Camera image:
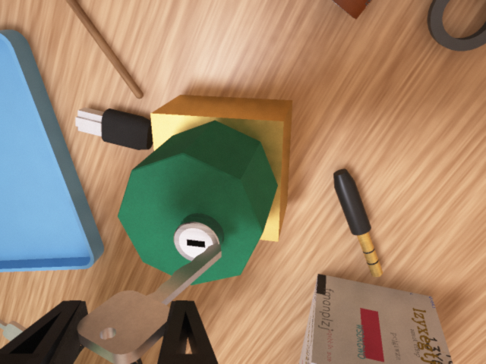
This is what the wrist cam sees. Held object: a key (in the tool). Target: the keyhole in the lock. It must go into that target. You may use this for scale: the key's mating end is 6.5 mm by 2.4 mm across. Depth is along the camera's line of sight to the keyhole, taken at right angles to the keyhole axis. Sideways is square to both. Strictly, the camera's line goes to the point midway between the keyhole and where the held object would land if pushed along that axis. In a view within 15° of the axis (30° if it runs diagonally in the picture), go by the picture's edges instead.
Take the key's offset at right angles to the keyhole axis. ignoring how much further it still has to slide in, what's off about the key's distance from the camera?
it's too close
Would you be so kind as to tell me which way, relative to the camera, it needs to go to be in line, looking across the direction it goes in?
Away from the camera
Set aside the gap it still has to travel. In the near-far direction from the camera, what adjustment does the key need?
Move it farther from the camera.
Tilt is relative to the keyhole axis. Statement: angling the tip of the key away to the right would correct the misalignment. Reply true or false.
false
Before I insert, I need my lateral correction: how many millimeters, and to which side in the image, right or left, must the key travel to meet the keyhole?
7 mm, left
